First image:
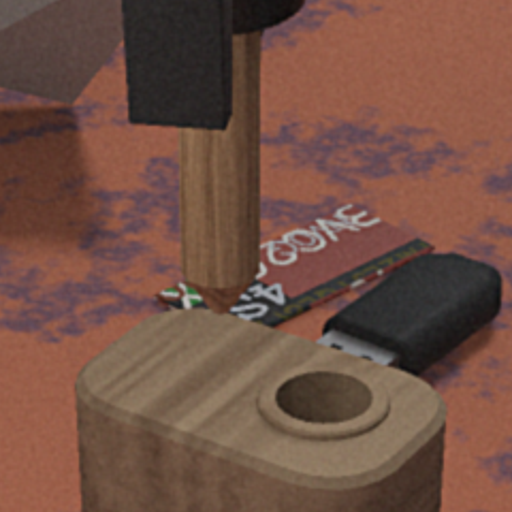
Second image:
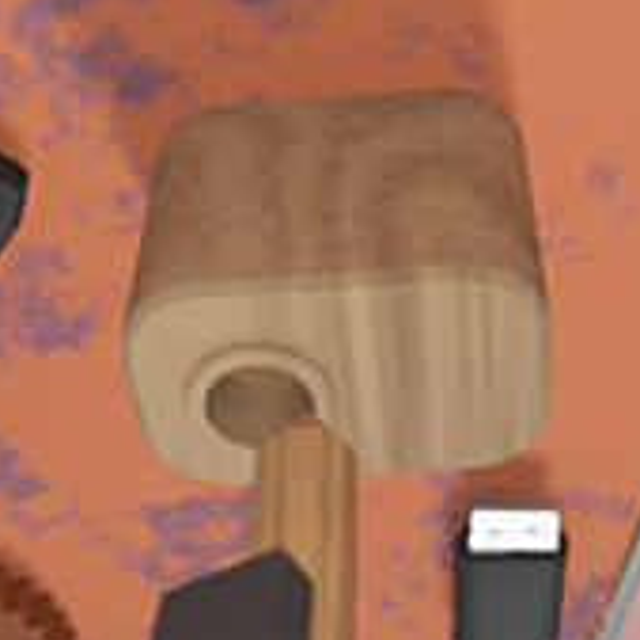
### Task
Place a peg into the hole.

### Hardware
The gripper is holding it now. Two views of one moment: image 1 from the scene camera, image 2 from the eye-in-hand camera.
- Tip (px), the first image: [220, 309]
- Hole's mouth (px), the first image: [323, 397]
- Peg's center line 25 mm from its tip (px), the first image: [219, 139]
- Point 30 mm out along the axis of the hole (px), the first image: [327, 205]
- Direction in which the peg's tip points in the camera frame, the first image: [0.02, 0.80, 0.60]
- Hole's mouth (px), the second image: [260, 408]
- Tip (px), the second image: [308, 422]
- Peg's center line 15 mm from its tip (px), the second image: [304, 525]
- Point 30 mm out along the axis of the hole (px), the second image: [244, 596]
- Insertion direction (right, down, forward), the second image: [-0.01, -0.68, 0.73]
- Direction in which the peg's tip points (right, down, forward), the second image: [-0.01, -0.68, 0.73]
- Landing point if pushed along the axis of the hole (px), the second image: [313, 315]
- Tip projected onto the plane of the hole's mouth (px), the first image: [221, 424]
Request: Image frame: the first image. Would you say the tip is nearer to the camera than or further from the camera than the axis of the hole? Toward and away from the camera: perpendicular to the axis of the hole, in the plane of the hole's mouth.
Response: Nearer
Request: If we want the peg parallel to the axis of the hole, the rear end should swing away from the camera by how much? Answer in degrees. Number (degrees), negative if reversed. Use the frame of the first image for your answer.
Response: 0.0
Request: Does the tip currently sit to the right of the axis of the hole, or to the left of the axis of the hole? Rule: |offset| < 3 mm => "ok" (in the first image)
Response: Left
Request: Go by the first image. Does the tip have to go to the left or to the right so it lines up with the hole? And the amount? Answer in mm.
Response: Right, 14.1 mm
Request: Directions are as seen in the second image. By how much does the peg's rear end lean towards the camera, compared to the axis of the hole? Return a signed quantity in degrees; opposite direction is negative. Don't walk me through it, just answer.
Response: 0.0
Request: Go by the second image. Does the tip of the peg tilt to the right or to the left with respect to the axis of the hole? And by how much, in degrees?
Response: 0.0 degrees
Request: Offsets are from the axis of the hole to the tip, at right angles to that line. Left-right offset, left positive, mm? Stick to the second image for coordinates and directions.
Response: -5.6 mm
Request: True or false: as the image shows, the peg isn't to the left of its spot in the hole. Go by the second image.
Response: True
